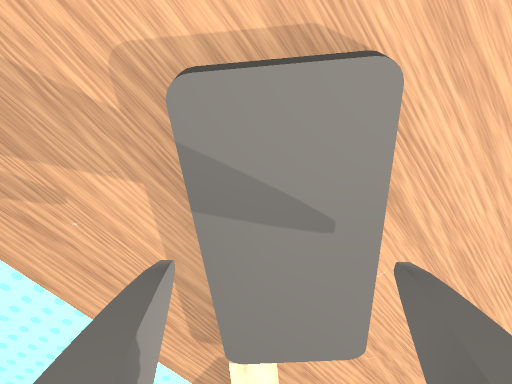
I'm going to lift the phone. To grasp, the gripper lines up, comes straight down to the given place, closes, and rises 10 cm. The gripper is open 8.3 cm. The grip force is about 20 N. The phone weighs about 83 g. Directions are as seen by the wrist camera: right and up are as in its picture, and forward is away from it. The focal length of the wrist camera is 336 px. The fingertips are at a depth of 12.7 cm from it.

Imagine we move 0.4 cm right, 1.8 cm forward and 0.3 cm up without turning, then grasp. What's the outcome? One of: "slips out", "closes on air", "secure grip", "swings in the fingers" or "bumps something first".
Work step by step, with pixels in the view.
Open fingertips: (194, 248) and (387, 249)
Their height above the table: 0.4 cm
Way in: clear.
The fingers overlap it by 0.5 cm from their tips.
Width at the pads: 7.4 cm
Once gripped, the pads press on it about 5° from head-on.
Weight: about 83 g
Center of mass: (289, 249), 0.5 cm horizontally from the middle of where it's gripped
The pads can hold that.
Answer: secure grip
